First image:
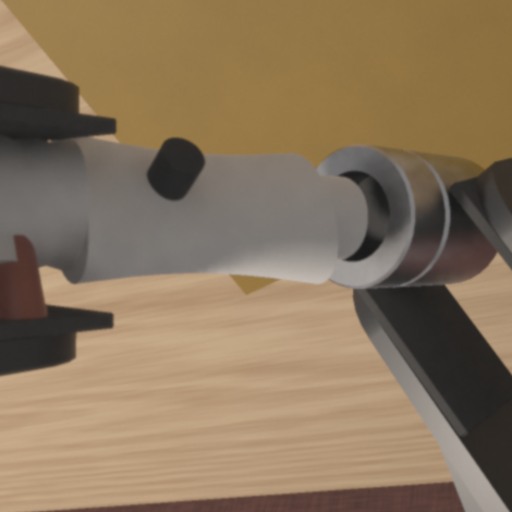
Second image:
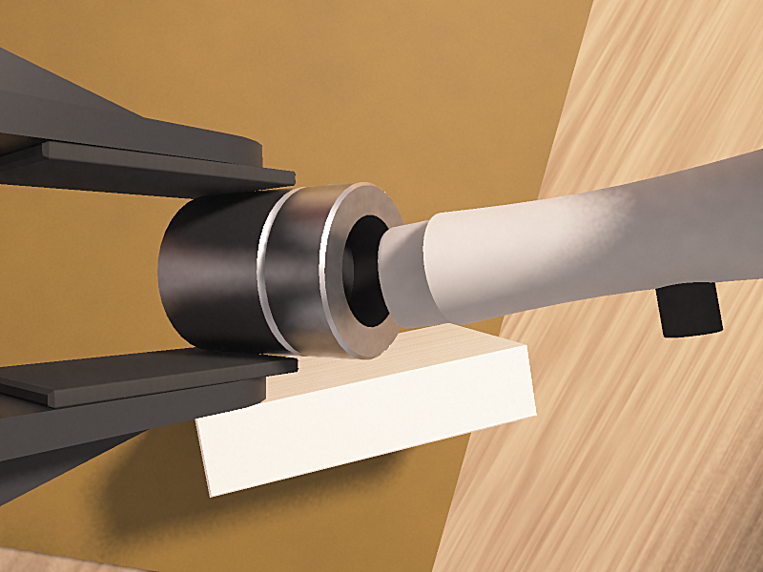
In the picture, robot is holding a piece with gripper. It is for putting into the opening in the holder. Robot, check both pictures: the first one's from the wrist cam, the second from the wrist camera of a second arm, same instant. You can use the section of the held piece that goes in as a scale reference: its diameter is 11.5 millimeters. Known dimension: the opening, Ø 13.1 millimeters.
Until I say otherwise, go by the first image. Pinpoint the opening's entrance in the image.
(351, 216)
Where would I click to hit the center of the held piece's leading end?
(341, 218)
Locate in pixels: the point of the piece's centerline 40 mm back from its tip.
(64, 205)
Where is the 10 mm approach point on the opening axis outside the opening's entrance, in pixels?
(304, 214)
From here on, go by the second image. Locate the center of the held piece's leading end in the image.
(397, 278)
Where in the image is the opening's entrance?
(372, 271)
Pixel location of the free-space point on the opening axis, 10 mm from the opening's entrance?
(451, 270)
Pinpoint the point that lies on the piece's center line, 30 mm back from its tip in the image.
(685, 228)
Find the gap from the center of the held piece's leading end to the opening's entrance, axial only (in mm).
4 mm
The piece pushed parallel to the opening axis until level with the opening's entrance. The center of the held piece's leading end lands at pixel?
(367, 278)
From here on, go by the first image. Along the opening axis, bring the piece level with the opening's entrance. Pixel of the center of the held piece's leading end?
(359, 219)
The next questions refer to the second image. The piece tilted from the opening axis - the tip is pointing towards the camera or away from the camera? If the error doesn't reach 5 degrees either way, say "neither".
towards
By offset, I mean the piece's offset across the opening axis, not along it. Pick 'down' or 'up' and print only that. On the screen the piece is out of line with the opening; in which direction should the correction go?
up
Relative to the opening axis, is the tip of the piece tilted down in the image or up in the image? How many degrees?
down, 9 degrees
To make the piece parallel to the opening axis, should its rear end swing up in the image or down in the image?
down
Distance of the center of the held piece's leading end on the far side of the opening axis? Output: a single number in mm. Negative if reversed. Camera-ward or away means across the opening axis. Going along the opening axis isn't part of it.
-1
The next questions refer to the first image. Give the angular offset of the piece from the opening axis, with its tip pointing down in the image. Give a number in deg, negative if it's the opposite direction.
0
